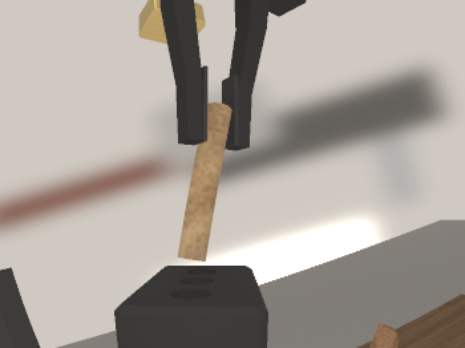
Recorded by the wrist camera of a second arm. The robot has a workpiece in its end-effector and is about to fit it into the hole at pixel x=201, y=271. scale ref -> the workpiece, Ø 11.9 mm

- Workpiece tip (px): (191, 259)
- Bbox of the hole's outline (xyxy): [186, 269, 217, 274]
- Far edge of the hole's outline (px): (201, 269)
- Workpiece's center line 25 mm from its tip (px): (201, 200)
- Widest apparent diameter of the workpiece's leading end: 28 px
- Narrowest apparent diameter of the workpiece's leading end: 1 px
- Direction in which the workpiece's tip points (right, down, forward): [-0.16, 0.99, 0.02]
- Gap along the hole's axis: 4.3 mm
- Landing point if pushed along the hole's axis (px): (191, 269)

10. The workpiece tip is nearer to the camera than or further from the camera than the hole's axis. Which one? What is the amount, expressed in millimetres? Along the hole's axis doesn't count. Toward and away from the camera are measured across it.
Can't tell exactly from this view: somewhere between 1.0 mm nearer and 12.0 mm further. I'd look again from closer, or from another side.

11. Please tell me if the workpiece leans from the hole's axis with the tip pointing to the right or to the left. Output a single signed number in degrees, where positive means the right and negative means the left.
-10

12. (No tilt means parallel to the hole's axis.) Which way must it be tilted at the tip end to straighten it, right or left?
right

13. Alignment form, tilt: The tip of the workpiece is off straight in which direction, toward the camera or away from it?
The tip is off straight by 6° toward the camera.
